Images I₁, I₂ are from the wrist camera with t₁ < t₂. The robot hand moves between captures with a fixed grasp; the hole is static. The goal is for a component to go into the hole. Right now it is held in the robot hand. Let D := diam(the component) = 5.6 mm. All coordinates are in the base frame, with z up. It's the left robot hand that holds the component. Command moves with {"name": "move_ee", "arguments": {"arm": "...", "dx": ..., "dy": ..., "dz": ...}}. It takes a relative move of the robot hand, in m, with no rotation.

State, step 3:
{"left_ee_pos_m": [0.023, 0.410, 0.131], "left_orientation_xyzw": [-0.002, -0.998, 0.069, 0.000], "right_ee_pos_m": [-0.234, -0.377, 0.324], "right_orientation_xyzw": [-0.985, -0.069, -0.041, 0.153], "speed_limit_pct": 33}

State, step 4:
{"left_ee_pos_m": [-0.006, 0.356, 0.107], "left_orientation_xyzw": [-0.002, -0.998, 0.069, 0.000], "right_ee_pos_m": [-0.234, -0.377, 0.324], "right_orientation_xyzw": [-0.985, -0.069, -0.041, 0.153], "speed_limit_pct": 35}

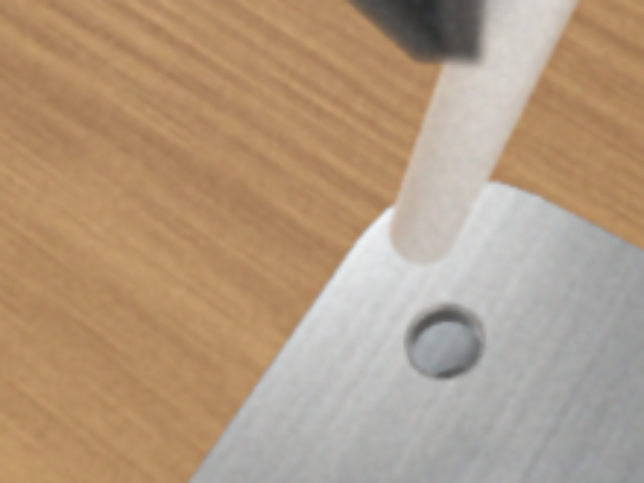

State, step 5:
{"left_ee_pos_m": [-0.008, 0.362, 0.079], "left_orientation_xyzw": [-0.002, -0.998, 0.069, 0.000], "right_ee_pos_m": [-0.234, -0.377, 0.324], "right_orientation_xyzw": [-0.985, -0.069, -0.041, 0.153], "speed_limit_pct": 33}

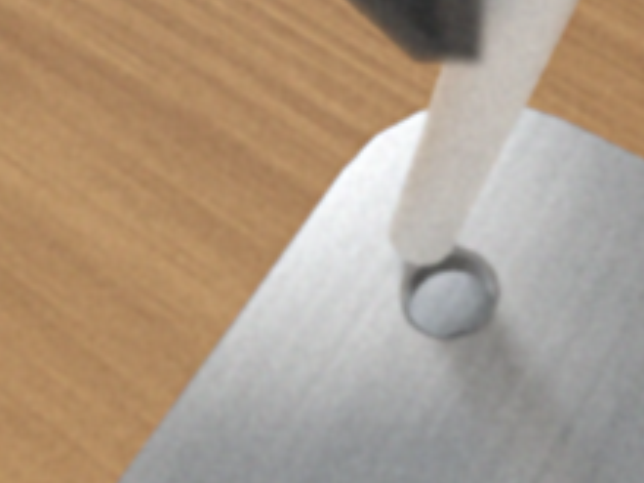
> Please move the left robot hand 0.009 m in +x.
{"name": "move_ee", "arguments": {"arm": "left", "dx": 0.009, "dy": 0.000, "dz": 0.000}}
